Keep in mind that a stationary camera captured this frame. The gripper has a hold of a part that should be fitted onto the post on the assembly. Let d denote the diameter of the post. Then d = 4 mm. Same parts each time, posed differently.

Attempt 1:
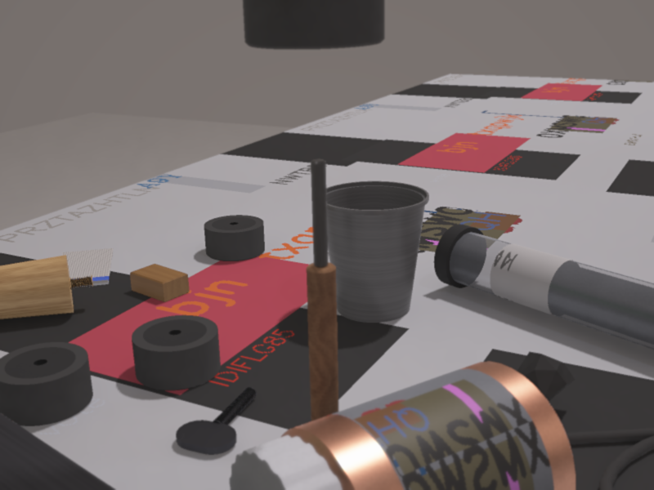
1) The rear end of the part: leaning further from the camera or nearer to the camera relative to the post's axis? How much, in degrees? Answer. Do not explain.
0°

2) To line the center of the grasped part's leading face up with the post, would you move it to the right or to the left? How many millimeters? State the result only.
0 mm

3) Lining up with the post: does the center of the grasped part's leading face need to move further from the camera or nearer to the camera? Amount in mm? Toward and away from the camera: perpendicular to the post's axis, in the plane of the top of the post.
0 mm
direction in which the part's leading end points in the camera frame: [0.02, 0.95, 0.32]

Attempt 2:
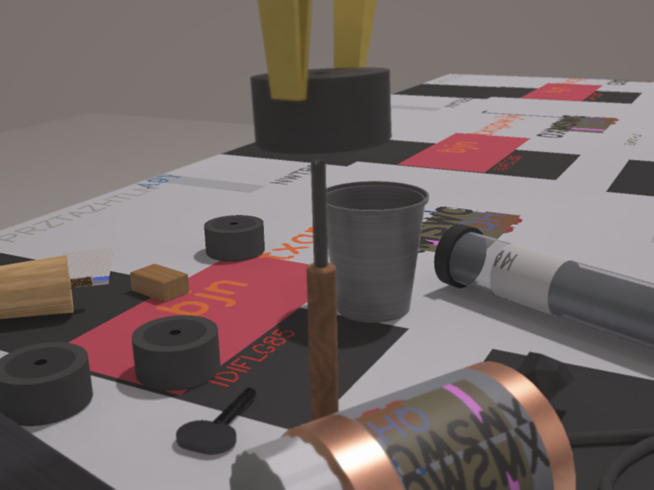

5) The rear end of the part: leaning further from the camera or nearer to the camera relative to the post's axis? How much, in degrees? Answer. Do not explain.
3° further

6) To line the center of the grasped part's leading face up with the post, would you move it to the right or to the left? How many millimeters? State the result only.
2 mm left

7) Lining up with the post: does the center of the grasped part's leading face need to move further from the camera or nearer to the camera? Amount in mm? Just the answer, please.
3 mm further
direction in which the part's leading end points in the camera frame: [0.05, 0.96, 0.27]

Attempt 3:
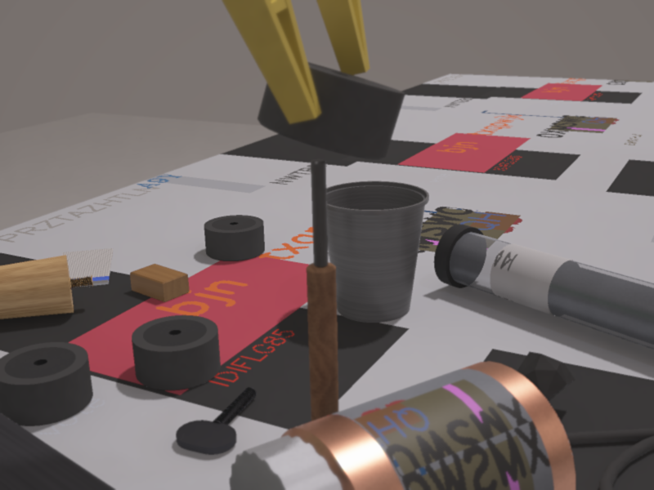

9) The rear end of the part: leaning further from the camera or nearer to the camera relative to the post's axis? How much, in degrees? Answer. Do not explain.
4° further

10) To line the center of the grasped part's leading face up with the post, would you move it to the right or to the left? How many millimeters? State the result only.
1 mm left

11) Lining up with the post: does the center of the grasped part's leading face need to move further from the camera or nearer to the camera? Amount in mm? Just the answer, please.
1 mm nearer
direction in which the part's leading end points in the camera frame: [-0.28, 0.93, 0.24]

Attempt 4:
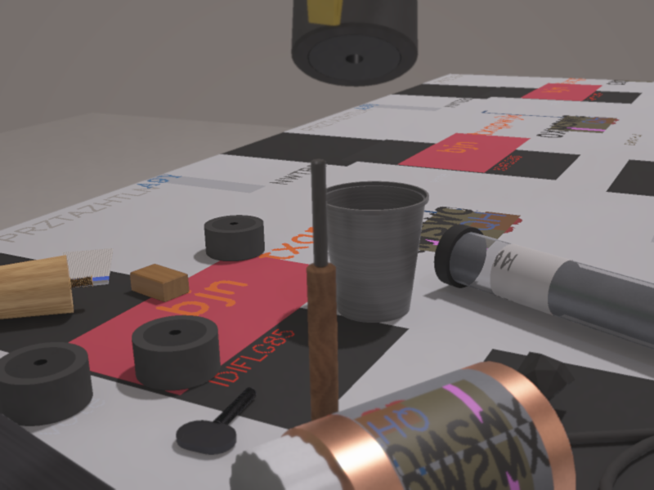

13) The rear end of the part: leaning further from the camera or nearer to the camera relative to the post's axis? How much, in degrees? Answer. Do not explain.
35° further

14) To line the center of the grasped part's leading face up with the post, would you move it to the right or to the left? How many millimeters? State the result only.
10 mm left

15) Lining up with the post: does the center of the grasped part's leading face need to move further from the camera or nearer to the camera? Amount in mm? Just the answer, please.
19 mm nearer
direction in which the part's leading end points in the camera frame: [-0.02, 0.96, -0.28]

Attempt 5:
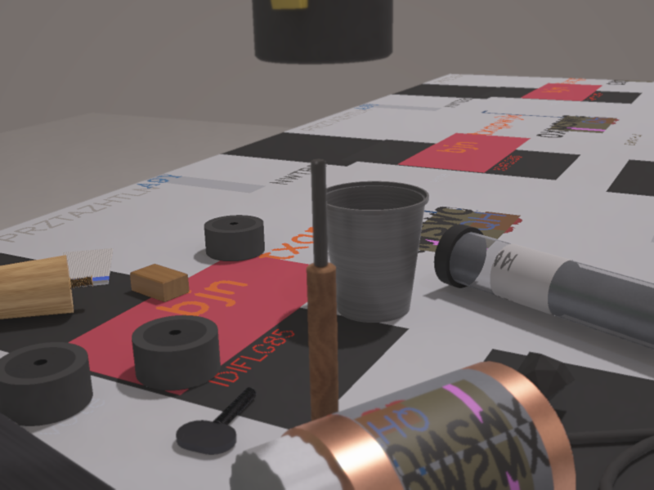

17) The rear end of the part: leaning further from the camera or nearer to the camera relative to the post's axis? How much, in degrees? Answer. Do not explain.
0°

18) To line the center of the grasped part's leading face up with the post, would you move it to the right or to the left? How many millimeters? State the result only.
2 mm left

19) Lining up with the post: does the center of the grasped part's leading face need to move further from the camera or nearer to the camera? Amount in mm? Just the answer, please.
2 mm nearer
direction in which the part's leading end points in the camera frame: [0.02, 0.94, 0.33]

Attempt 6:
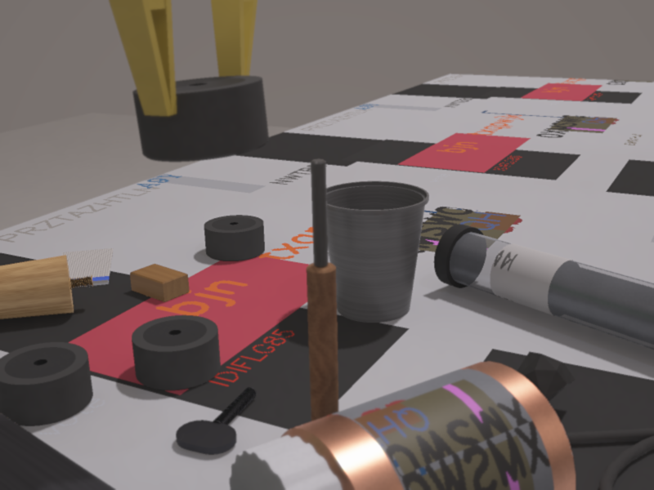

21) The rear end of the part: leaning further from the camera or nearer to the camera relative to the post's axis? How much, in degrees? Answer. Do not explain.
1° further

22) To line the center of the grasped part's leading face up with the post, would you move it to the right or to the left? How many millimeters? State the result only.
30 mm right

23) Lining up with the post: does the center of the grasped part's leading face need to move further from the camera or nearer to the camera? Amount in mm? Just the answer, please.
15 mm nearer
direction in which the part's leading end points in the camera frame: [0.09, 0.95, 0.30]

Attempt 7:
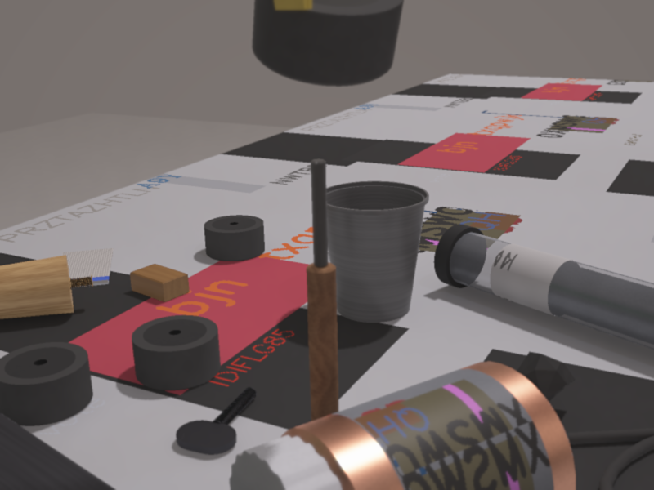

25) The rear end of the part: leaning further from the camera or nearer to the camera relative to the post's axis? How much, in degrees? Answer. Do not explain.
19° nearer

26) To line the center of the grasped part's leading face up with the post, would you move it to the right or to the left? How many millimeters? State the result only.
2 mm left

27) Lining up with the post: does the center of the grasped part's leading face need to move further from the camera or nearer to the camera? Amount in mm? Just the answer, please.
4 mm further
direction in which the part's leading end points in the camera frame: [-0.11, 0.79, 0.61]

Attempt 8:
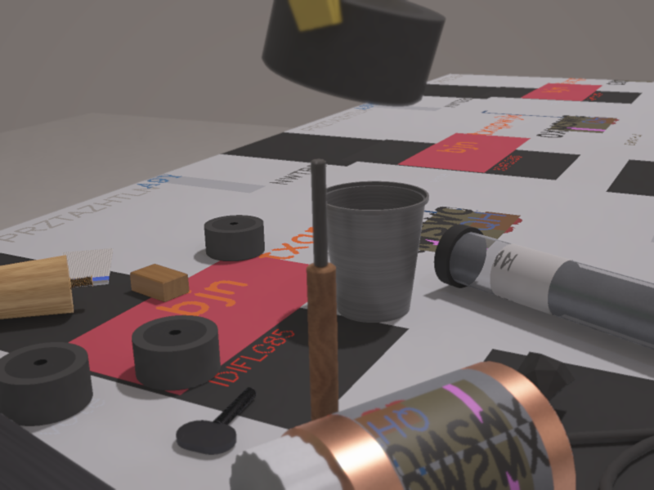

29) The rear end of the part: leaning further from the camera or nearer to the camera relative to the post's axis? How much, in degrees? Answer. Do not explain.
5° nearer

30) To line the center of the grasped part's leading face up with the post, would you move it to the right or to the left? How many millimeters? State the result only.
6 mm left

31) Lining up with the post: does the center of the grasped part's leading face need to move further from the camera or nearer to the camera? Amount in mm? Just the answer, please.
34 mm further
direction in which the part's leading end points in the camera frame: [-0.24, 0.89, 0.39]
